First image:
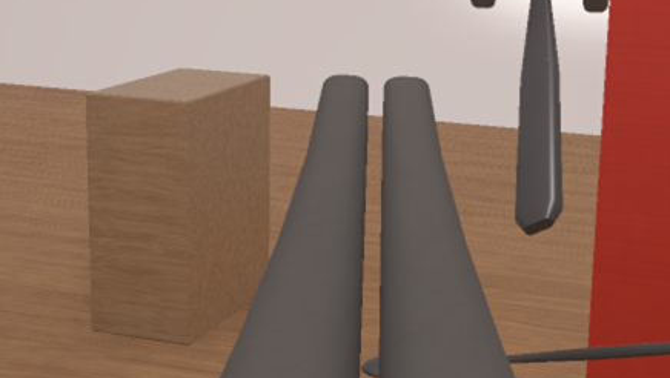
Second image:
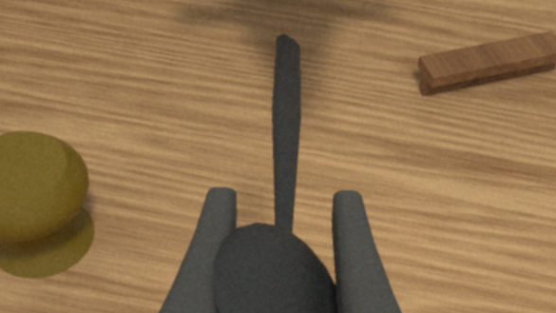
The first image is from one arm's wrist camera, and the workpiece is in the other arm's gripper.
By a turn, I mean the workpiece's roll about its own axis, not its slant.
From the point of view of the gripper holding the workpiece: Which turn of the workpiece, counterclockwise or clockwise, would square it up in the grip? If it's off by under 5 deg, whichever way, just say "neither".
Counterclockwise
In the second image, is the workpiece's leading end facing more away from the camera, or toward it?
Away
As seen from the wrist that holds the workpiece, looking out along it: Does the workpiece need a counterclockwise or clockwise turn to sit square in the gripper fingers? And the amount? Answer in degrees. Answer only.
Counterclockwise, 30 deg
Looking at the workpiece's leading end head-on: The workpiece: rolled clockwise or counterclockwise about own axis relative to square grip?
Counterclockwise
